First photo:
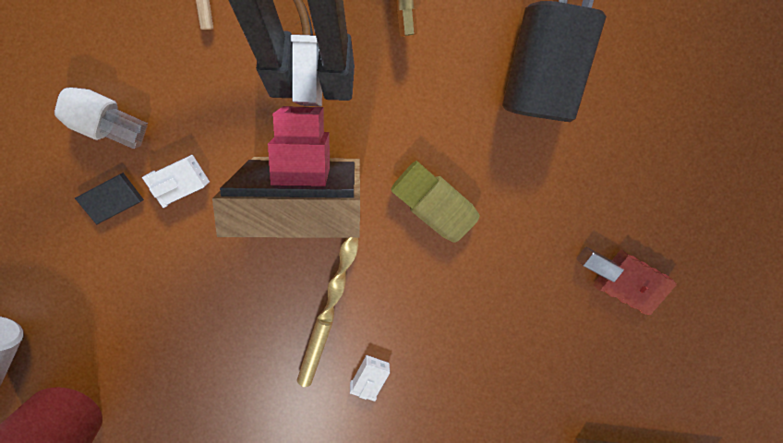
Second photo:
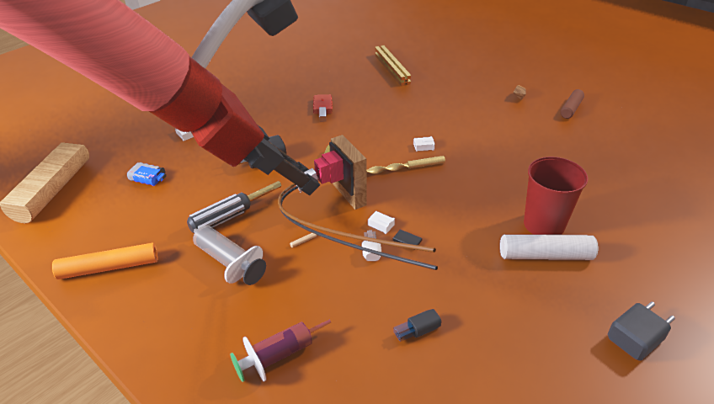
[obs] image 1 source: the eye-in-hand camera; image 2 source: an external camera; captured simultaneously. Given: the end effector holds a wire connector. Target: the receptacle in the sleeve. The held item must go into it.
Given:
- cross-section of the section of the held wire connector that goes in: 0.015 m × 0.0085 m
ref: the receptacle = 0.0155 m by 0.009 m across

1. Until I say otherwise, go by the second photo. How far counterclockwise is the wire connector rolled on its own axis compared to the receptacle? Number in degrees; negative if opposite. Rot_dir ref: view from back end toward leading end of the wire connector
-4
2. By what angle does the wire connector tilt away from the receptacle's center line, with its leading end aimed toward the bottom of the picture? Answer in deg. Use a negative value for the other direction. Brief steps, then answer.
Leading end at (315, 175)
10 mm back along its center line: (307, 179)
If it were straight, that would be at (307, 178)
The difference has a component of 1.3 px toward the bottom of the picture
At about 0.94 px/mm, that's 1.3 / 0.94 = 1.4 mm
Its back end leans asin(1.4 / 10) = 8° that way, so its leading end points toward the top of the picture
So: -8
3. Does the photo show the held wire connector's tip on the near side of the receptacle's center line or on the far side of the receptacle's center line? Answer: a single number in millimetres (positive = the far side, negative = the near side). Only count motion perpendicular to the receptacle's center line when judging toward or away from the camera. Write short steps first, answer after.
The second photo: leading end at (315, 175), receptacle at (317, 172)
The first photo: leading end at (307, 104), receptacle at (299, 110)
Let g be the gap along the axis, d the offset away from the second photo's camera, and s the offset downward in the second photo
s ≈ 2.1 mm
In the second photo it looks 3.2 mm out along the axis: 0.95 g + 0.33 d = 3.2
In the first photo it looks 3.1 mm across the axis (right is positive): 0.84 d - 0.54 s = 3.1
Solving: g = 1.6 mm, d = 5.0 mm
So: 5.0
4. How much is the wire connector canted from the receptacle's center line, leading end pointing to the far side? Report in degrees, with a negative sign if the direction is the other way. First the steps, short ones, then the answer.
If it were straight, the wire connector would be seen about 71° from end-on
It's seen about 80° from end-on
Its back end leans 80 - 71 = 9° to the far side, so its leading end points to the near side
So: -9
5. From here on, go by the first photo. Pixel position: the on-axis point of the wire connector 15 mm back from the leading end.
(308, 63)
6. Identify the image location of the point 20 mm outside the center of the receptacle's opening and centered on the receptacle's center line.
(297, 52)
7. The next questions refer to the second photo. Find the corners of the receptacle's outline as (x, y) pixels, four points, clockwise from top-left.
(315, 164), (319, 168), (320, 180), (316, 175)
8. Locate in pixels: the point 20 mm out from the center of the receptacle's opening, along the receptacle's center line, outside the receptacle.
(300, 178)
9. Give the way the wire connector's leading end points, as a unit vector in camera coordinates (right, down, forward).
[0.85, -0.47, 0.23]
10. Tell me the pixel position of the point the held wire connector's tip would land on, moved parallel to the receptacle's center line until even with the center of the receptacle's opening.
(317, 174)
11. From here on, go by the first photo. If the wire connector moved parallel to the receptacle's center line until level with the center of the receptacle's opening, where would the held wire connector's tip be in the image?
(308, 108)
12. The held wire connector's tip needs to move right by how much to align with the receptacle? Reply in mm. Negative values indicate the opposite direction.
-3.0
